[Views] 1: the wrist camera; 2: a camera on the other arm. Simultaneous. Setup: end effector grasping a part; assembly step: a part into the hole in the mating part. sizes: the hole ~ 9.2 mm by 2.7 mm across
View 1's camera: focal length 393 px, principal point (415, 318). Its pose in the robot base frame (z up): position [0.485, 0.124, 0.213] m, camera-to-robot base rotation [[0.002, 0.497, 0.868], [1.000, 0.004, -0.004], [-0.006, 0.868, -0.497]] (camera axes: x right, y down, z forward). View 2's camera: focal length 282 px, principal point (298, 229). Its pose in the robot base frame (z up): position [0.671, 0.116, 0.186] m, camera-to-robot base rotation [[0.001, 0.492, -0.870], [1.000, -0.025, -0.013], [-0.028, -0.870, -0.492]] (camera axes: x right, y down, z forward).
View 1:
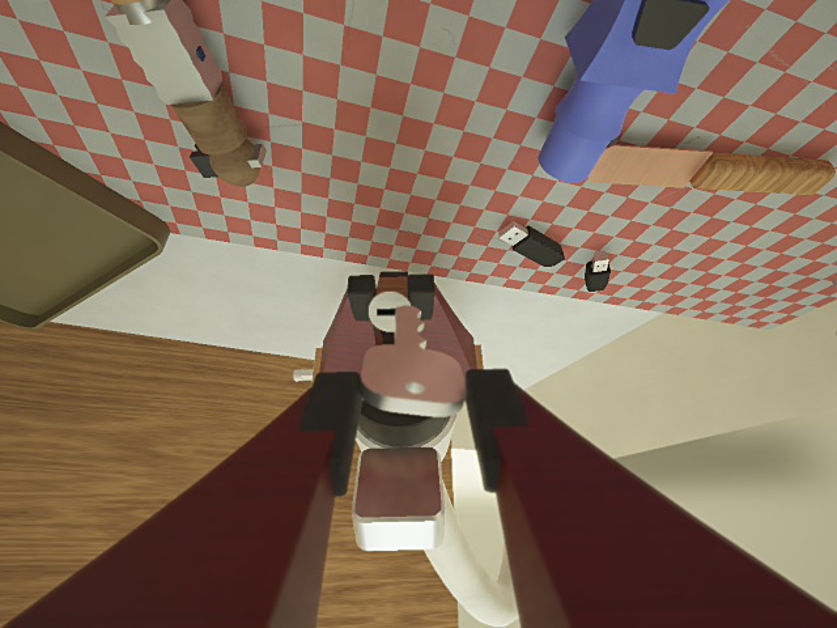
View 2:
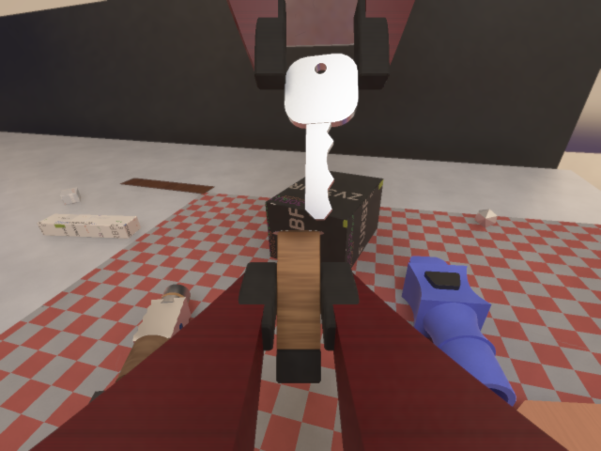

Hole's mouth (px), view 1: (390, 312)
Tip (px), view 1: (409, 309)
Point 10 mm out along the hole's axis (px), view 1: (388, 323)
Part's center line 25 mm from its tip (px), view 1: (411, 343)
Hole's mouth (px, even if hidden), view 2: (298, 233)
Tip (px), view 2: (319, 219)
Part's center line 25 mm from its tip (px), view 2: (320, 141)
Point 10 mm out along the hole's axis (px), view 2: (298, 200)
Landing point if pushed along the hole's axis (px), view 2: (319, 234)
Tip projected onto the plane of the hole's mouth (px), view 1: (409, 304)
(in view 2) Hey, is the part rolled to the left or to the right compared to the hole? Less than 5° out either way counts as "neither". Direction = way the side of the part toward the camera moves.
Left
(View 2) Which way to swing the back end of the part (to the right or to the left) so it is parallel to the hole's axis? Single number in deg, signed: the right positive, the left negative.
-1
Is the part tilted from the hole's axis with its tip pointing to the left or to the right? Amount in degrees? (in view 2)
1° left
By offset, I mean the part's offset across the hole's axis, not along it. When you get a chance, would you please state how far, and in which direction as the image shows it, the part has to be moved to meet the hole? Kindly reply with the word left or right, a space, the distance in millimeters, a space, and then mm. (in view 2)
left 6 mm
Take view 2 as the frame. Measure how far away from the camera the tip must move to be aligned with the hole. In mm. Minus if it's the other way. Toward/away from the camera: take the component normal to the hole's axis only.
-3
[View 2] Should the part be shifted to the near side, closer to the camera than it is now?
Yes
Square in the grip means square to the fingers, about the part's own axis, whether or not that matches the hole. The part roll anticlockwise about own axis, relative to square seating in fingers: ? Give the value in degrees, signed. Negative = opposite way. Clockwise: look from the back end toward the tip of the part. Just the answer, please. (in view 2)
-10
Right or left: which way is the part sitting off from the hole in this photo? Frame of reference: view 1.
right
